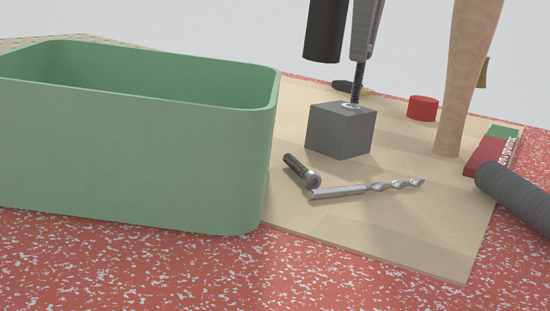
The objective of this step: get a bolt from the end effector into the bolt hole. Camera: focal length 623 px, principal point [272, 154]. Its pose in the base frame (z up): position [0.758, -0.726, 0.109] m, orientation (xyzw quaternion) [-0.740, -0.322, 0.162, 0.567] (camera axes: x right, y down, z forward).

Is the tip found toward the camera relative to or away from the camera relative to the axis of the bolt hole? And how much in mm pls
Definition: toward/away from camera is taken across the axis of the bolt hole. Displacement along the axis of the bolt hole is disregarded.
Unclear from this view: somewhere between 3.0 mm away and 15.0 mm away. A closer look or another angle would help.
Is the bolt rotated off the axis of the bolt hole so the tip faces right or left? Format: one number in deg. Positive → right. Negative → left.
0
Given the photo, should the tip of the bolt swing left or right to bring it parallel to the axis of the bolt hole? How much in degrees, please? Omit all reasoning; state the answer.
0°
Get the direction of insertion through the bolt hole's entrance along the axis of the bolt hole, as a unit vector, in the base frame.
[0.00, 0.00, -1.00]
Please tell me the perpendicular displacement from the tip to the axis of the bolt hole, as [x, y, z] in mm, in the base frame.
[2.5, -6.9, 0.0]
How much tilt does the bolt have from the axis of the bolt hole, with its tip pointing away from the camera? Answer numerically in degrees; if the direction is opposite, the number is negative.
-1
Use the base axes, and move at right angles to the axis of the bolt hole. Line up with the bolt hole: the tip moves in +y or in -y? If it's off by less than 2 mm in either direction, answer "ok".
-y
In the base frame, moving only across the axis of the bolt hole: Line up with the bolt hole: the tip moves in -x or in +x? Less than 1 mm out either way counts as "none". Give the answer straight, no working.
+x
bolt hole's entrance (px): [350, 105]
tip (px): [354, 103]
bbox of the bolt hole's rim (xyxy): [345, 104, 356, 106]
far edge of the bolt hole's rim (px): [351, 104]
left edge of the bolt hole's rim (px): [345, 104]
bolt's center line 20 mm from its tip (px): [359, 70]
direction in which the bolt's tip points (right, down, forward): [-0.13, 0.95, 0.29]
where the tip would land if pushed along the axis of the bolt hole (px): [354, 103]
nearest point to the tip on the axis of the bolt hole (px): [350, 105]
